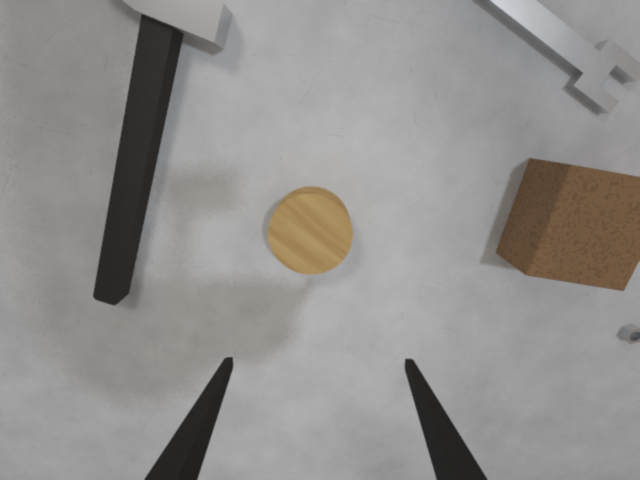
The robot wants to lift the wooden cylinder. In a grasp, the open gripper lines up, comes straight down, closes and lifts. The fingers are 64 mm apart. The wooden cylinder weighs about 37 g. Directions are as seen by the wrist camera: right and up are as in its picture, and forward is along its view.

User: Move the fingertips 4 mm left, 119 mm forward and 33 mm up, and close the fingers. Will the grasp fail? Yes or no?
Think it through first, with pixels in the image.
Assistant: Open fingertips: [269, 256] and [357, 257]
Their height above the table: 4 mm
Way in: clear.
The fingers overlap it by 22 mm from their tips.
They meet a corner or a slope.
That's too steep for friction to hold.
Answer: Yes

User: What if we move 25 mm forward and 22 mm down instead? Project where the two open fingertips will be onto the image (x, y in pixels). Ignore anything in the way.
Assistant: [247, 390] and [390, 391]

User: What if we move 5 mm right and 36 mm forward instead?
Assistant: [262, 334] and [395, 335]
